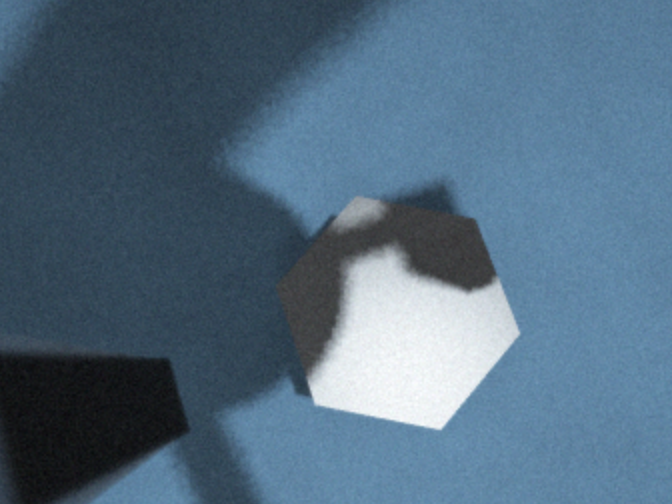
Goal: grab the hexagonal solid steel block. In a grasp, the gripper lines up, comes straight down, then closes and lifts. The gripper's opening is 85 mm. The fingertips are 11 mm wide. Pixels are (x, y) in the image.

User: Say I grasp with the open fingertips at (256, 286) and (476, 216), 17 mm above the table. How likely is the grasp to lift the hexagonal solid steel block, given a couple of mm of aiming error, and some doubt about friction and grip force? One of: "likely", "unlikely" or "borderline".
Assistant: borderline
